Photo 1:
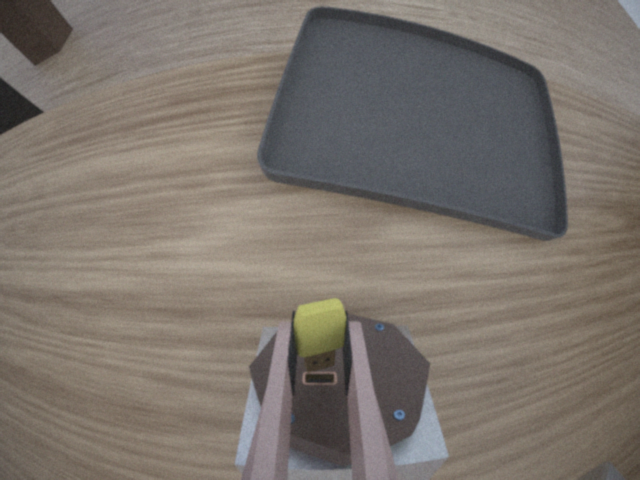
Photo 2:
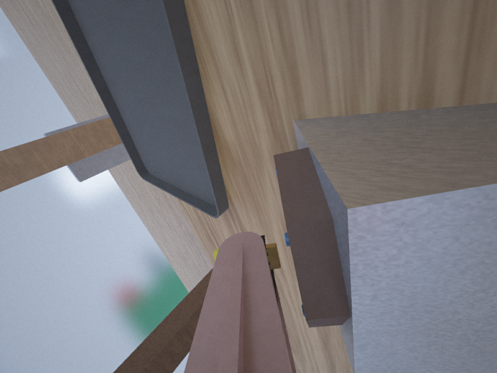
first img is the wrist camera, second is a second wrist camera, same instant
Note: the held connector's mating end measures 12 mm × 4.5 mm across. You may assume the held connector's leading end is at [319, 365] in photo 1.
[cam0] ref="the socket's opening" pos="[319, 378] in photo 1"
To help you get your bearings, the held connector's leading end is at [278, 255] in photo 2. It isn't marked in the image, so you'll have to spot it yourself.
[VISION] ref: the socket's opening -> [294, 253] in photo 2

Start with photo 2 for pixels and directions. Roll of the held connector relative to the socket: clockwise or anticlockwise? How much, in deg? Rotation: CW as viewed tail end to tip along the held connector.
anticlockwise, 20°
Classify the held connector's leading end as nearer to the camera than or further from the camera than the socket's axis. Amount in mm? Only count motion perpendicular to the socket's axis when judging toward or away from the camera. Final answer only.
0 mm
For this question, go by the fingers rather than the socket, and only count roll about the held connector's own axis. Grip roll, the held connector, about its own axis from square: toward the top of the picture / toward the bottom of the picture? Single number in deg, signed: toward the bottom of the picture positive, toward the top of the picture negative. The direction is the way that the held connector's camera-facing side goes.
-20
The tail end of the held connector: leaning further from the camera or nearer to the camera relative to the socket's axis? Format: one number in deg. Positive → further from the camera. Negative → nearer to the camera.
-1
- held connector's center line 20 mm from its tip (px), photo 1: [320, 332]
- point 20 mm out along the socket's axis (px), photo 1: [319, 347]
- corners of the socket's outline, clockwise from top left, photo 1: [305, 373], [334, 373], [334, 382], [304, 382]
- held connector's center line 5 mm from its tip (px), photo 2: [268, 256]
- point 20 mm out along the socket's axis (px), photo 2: [255, 259]
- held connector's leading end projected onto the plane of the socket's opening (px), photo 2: [294, 253]
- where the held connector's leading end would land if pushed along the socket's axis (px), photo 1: [319, 377]
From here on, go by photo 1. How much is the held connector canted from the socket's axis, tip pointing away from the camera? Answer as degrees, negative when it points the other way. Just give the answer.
1
